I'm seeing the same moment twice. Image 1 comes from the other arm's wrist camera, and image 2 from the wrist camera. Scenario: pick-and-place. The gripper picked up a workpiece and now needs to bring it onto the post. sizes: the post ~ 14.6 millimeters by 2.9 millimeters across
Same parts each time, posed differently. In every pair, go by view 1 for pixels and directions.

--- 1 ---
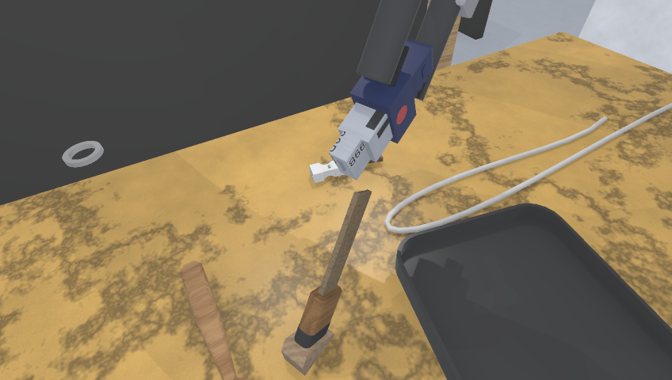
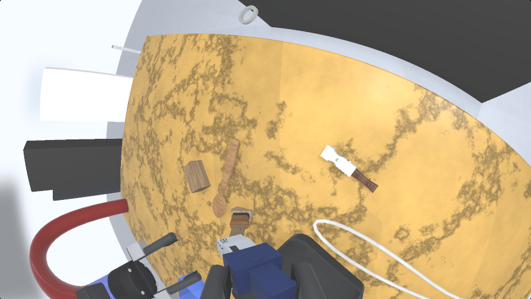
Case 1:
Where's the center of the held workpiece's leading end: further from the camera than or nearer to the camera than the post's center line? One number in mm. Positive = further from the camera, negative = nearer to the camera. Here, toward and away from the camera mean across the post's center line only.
4.7

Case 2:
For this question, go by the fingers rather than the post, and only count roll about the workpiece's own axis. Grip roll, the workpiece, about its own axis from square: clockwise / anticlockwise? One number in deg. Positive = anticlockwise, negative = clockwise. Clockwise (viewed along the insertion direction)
-0.5

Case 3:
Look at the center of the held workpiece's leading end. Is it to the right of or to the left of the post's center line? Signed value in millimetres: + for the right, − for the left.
-13.3

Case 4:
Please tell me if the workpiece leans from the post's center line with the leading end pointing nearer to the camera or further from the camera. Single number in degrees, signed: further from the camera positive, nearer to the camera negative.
-26.6

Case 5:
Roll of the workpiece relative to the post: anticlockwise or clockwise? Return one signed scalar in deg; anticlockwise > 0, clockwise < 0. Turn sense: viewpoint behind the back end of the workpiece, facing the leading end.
0.0
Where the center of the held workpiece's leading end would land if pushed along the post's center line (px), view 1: (338, 180)
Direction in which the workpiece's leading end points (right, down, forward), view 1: [-0.54, 0.82, -0.17]
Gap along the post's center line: 6.9 mm

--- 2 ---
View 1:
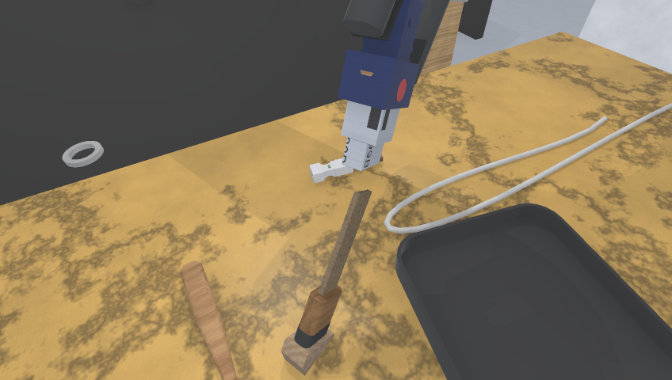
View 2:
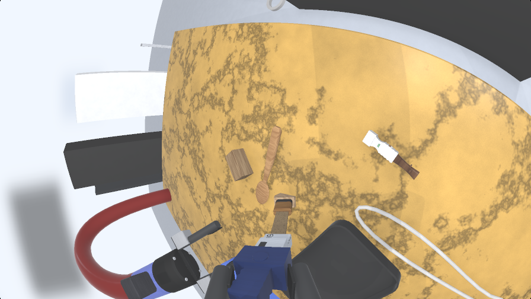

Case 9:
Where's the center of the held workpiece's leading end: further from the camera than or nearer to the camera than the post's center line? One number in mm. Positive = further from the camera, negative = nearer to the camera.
5.6

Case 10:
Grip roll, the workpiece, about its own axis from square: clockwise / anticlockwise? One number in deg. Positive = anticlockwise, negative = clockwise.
6.6

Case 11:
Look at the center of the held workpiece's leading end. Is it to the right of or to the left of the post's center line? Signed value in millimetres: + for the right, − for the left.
-5.7

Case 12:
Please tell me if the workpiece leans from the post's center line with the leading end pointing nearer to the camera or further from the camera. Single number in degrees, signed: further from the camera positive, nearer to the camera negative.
5.8

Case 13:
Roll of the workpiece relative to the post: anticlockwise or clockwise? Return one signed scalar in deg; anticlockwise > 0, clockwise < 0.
3.9
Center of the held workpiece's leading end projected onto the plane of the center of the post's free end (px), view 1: (353, 184)
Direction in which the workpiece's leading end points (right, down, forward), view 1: [-0.19, 0.91, 0.36]
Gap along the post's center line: 11.4 mm

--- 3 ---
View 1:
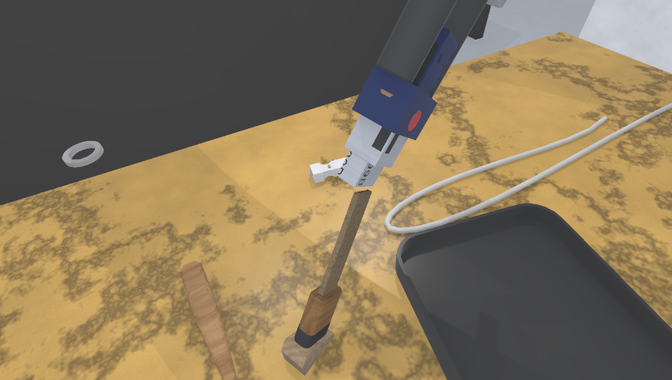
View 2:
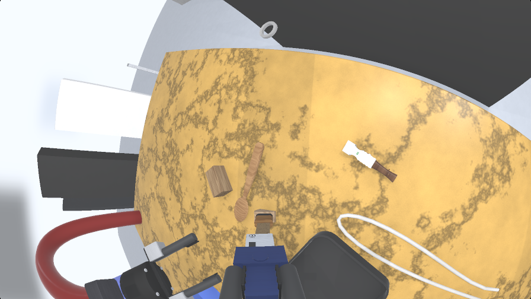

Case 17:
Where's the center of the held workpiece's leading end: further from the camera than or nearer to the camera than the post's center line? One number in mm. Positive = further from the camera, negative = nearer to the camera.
0.6

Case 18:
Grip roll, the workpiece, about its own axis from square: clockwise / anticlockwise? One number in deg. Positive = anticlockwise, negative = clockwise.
0.0

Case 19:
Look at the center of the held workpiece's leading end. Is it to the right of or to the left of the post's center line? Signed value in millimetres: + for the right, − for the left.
-5.4

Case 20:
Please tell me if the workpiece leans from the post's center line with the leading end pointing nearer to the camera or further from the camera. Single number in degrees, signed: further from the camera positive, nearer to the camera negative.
0.0

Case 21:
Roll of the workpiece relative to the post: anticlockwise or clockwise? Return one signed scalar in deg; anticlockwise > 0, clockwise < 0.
0.0
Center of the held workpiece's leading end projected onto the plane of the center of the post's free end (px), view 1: (353, 187)
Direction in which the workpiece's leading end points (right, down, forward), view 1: [-0.45, 0.85, 0.28]
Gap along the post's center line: 3.3 mm

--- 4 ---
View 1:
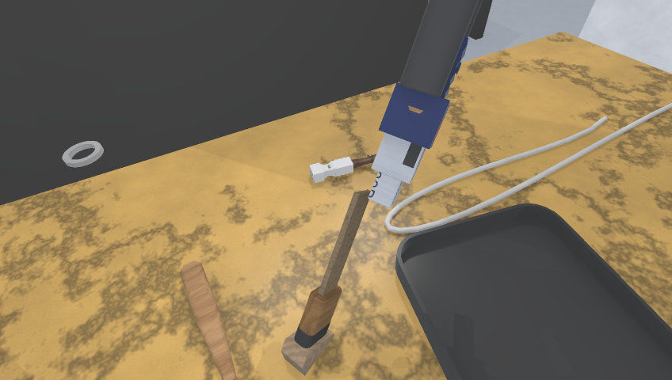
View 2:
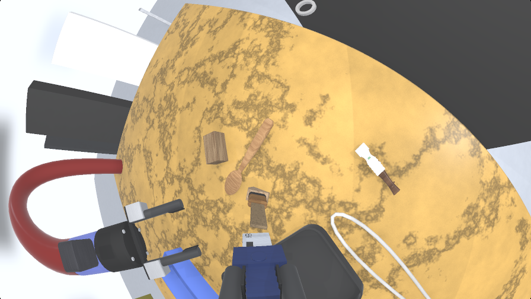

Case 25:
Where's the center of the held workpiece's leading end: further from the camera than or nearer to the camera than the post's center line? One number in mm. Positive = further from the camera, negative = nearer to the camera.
-4.1

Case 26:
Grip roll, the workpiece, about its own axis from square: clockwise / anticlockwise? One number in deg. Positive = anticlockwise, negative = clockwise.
0.0

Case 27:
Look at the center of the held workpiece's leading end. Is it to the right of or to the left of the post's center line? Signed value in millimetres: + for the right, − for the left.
9.9

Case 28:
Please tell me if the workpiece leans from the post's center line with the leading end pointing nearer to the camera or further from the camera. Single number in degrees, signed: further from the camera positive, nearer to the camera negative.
-2.2

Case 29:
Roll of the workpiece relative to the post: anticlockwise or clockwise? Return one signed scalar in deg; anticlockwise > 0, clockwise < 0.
13.3
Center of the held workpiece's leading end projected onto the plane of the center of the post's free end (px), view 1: (382, 200)
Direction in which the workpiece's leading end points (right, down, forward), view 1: [-0.34, 0.91, 0.24]
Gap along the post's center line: 0.7 mm
